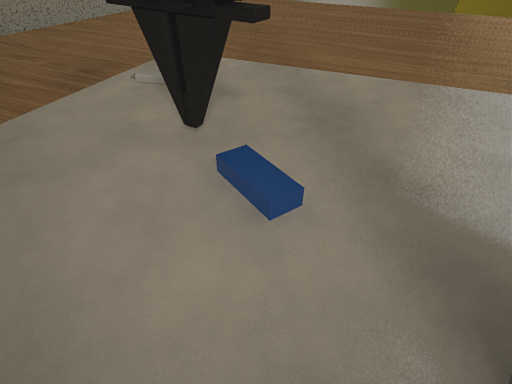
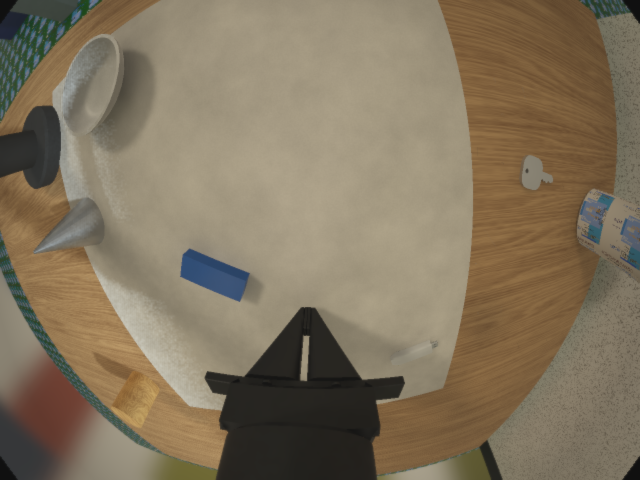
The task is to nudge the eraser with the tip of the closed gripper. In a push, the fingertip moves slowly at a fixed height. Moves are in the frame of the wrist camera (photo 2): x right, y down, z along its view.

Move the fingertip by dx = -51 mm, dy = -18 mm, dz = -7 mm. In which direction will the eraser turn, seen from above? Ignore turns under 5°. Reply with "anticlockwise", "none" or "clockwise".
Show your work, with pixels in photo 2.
The push goes from (308, 310) to (238, 287).
In photo 2, it goes mostly left.
The center of mass is at (213, 275).
The push's line passes through the center of mass.
Pushing left, through the center of mass, slides it with almost no turn.
Answer: none

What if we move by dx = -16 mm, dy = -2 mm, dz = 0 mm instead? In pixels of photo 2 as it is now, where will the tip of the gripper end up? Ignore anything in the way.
(286, 308)

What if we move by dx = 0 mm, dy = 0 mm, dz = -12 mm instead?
(307, 315)
